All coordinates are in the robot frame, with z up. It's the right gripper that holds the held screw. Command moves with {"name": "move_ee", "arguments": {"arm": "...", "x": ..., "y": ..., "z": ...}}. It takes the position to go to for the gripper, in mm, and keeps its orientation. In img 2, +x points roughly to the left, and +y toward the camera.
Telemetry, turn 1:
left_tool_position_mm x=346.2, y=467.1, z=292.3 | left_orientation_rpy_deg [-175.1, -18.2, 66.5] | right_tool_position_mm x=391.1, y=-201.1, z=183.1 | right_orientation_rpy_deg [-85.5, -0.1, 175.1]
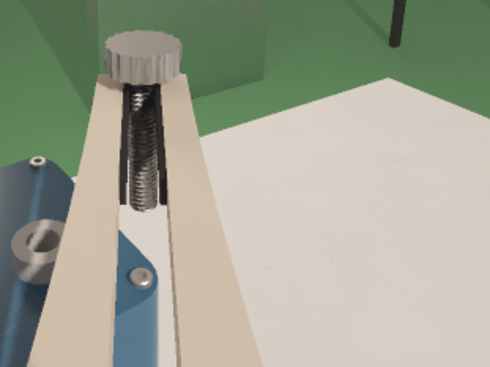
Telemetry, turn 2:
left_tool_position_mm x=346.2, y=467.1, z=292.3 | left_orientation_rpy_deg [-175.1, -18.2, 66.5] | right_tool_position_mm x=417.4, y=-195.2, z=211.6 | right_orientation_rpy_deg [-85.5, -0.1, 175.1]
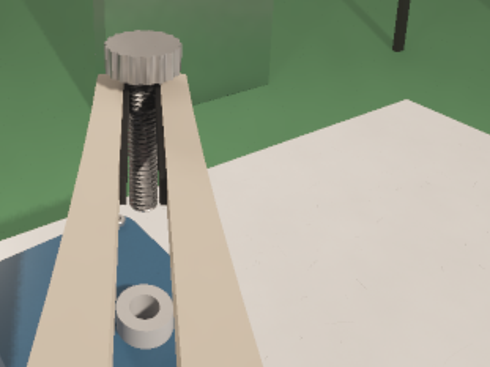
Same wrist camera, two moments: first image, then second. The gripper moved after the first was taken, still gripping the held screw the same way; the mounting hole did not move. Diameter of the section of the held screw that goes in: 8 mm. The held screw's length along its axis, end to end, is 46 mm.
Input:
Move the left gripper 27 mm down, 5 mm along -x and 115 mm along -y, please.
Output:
{"name": "move_ee", "arguments": {"arm": "left", "x": 341.2, "y": 352.1, "z": 265.3}}
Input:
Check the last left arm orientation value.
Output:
[-175.1, -18.2, 66.5]
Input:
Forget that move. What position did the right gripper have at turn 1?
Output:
x=391.1, y=-201.1, z=183.1
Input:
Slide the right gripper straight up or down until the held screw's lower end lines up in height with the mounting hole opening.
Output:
{"name": "move_ee", "arguments": {"arm": "right", "x": 417.4, "y": -195.2, "z": 180.1}}
